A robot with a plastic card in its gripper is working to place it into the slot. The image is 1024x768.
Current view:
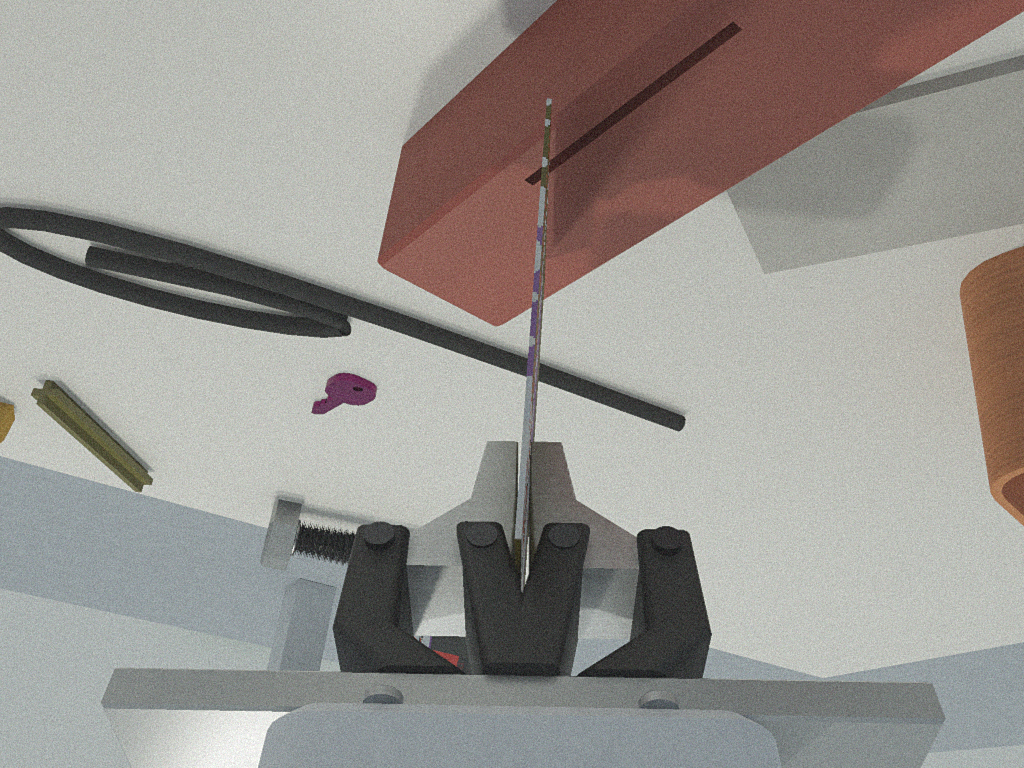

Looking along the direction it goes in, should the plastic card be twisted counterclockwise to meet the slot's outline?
No.
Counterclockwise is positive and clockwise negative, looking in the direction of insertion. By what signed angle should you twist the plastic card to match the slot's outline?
-39°
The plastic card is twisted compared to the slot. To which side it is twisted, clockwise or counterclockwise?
Counterclockwise
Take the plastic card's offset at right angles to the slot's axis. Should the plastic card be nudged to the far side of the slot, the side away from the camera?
No
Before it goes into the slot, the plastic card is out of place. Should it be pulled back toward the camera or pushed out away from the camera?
Pulled back
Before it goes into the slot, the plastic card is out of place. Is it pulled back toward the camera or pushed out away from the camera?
Pushed out
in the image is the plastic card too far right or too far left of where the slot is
too far left
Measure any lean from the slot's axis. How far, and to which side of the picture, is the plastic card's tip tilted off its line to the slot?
2° to the left
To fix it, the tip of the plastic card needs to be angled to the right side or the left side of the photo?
It needs to be angled to the right side.
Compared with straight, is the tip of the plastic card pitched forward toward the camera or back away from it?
The tip is pitched back away from the camera.
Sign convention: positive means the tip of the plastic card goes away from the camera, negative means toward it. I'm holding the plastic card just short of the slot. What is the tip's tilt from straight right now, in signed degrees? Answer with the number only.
3
